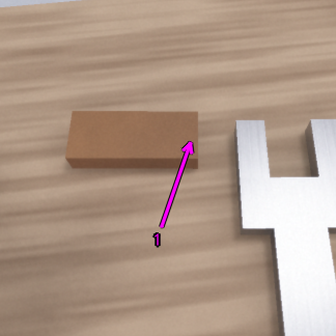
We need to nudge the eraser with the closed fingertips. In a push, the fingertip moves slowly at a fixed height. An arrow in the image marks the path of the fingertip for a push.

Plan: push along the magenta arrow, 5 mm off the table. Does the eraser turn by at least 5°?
Yes
